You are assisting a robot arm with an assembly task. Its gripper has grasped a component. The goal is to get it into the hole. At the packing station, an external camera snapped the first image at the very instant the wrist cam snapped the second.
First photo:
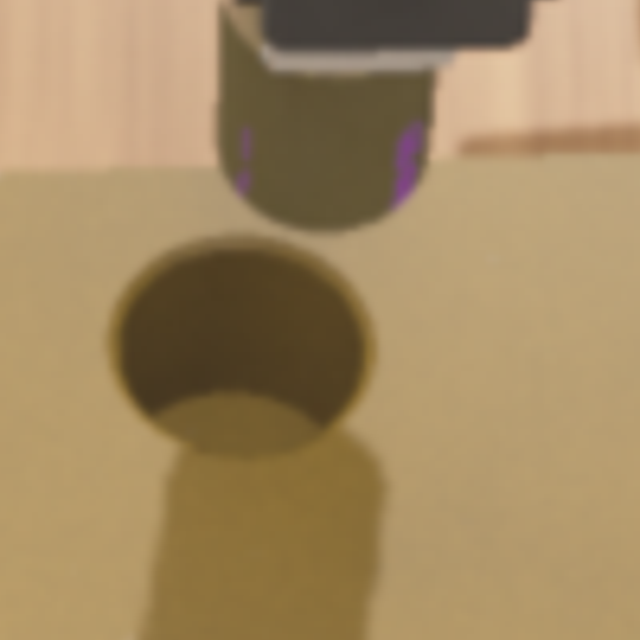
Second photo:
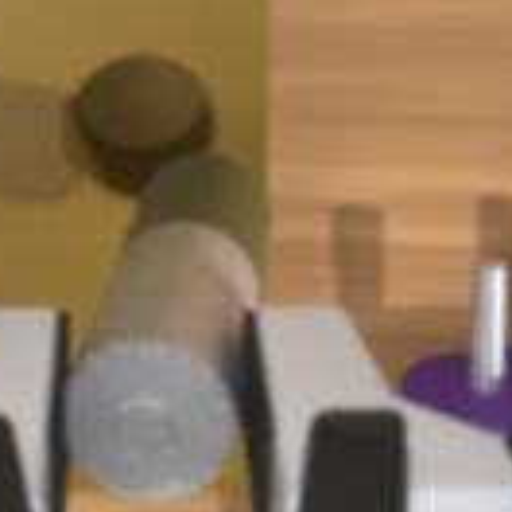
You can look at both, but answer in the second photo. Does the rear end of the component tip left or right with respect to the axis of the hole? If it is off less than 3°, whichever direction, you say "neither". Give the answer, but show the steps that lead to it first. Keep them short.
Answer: Leading end at (205, 216)
50 mm back along its center line: (146, 424)
If it were straight, that would be at (232, 437)
The difference has a component of 84.5 px left
At about 12.56 px/mm, that's 84.5 / 12.56 = 6.7 mm
Its rear end leans asin(6.7 / 50) = 8° that way, so its leading end points right
Answer: left
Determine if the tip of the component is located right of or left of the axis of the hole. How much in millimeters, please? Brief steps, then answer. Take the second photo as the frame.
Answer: Leading end at (205, 216), hole at (140, 130)
Gap along the axis ≈ 13.8 mm
Pushed straight in, it lands at (200, 174)
Its miss has a component of 56.8 px right
Scale that way ≈ 8.67 px/mm
Offset = 56.8 / 8.67 = 6.6 mm
Answer: right, 6.6 mm
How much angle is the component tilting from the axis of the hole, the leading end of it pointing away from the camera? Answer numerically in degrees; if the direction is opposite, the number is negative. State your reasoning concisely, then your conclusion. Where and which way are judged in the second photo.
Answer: If it were straight, the component would be seen about 21° from end-on
It's seen about 20° from end-on
Its rear end leans 21 - 20 = 1° closer to the camera, so its leading end points farther from the camera
Answer: 1
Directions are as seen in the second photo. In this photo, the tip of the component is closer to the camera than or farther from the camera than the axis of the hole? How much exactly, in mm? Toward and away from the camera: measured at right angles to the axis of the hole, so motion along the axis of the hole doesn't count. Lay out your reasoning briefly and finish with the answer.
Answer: The second photo: leading end at (205, 216), hole at (140, 130)
The first photo: leading end at (323, 139), hole at (241, 345)
Let g be the gap along the axis, d the offset away from the second photo's camera, and s the offset to the right in the second photo
s ≈ 6.6 mm
In the second photo it looks 9.2 mm out along the axis: 0.3 g + 0.95 d - 0.06 s = 9.2
In the first photo it looks 13.8 mm out along the axis: 0.56 g + 0.14 d + 0.82 s = 13.8
Solving: g = 13.5 mm, d = 5.8 mm
Answer: farther, 5.8 mm
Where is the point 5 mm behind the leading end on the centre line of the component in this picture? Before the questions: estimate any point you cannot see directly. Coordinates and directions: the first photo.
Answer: (325, 104)
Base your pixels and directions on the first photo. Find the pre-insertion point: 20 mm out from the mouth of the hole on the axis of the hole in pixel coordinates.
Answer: (251, 173)
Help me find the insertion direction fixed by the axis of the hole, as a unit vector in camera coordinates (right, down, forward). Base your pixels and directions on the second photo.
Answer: [-0.02, -0.41, 0.91]
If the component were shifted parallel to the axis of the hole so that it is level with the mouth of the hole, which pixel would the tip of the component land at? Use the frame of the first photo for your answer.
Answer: (314, 257)
